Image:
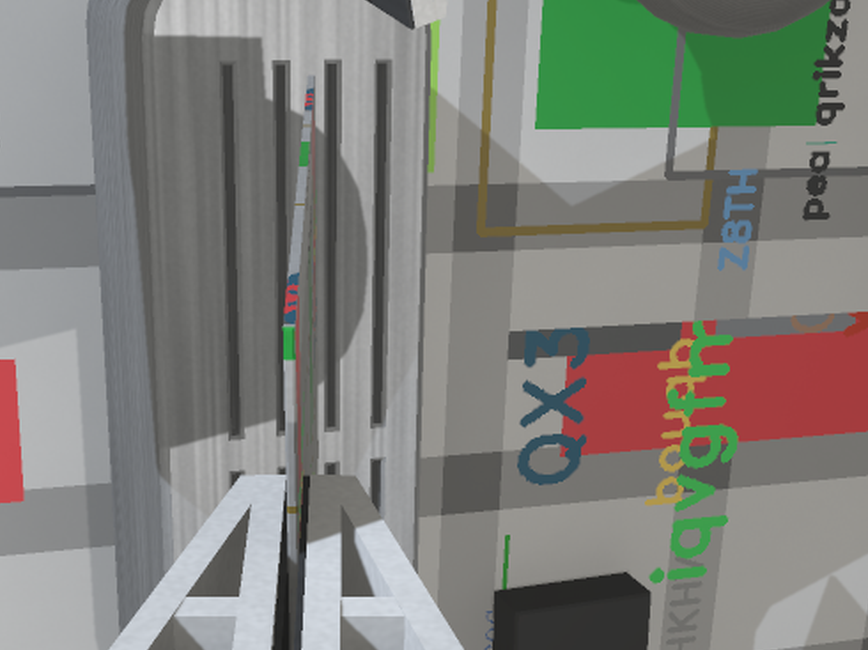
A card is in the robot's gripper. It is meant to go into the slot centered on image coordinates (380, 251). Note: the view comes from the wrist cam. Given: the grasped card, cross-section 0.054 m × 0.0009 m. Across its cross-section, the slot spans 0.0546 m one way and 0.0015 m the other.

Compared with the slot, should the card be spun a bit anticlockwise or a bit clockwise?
clockwise
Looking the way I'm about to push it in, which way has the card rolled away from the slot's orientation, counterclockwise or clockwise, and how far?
Counterclockwise, 2°.
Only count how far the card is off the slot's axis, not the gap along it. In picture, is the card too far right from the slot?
No
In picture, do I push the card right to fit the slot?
Yes
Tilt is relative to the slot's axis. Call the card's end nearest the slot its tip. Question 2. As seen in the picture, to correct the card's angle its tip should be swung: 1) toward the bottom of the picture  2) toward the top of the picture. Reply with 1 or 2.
1
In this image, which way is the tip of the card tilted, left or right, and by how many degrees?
Right, 17 degrees
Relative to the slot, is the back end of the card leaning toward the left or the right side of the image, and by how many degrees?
Toward the left side, 17 degrees
